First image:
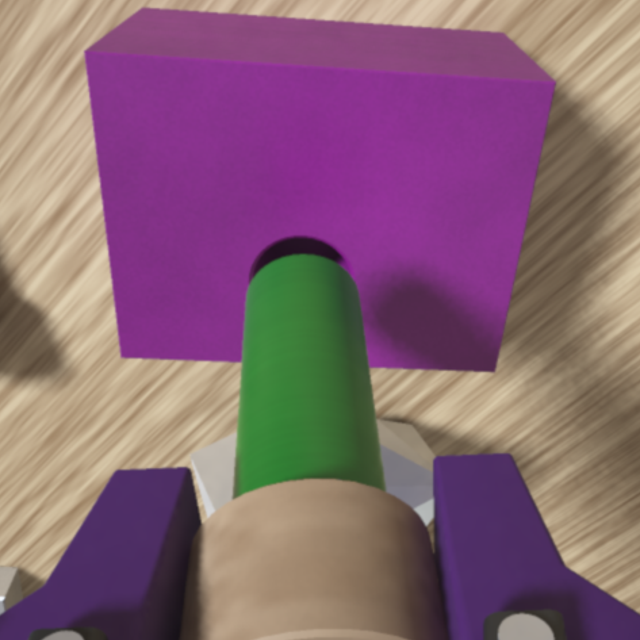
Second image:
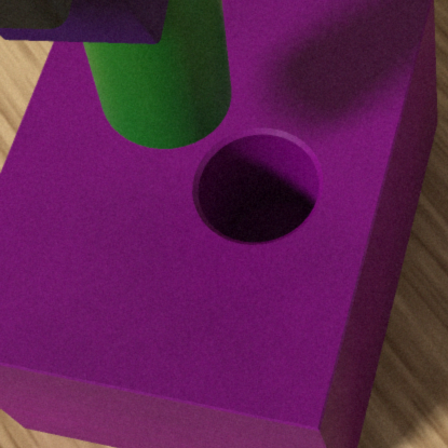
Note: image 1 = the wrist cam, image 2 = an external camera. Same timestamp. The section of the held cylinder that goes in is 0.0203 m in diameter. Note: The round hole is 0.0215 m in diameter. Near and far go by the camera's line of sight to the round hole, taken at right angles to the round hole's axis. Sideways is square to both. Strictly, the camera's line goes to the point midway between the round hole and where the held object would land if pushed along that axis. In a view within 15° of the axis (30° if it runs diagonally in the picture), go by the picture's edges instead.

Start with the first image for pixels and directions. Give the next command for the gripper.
Swing the held cylinder's tail end 3.1° left and 5.8° toward the camera, pivoting on its leading end. Move the held cylinder 11 mm away from the camera. Then guide it straight in.
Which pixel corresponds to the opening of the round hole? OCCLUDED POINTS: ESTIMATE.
(302, 283)
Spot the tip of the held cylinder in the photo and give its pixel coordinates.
(303, 302)
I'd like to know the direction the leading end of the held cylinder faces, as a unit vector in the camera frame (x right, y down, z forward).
[-0.08, -0.61, 0.79]
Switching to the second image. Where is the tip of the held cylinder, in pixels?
(166, 93)
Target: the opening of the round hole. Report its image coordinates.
(257, 185)
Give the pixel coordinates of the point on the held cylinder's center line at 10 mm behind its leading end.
(159, 57)
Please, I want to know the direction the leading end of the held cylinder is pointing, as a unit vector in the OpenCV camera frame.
[-0.11, 0.43, 0.90]
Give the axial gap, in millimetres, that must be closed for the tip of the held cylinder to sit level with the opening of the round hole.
27 mm
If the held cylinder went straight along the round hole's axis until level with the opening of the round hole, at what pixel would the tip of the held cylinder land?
(199, 171)
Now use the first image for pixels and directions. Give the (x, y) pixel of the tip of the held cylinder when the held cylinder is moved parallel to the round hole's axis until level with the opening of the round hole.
(306, 238)
